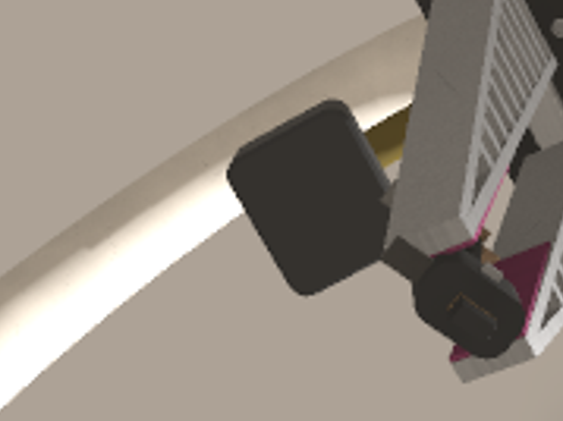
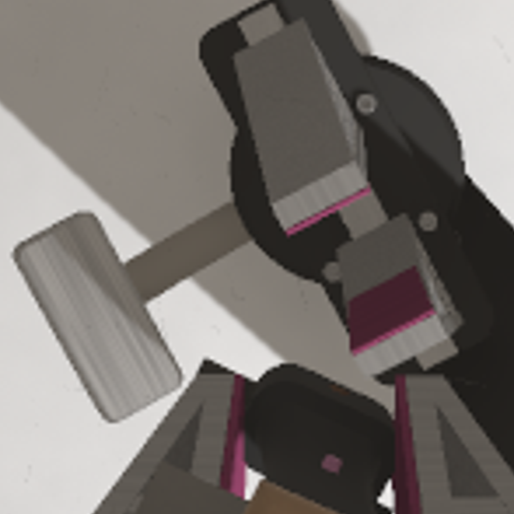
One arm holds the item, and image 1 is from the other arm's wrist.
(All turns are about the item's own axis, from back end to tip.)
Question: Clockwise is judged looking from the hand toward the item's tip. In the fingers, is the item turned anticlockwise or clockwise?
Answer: clockwise
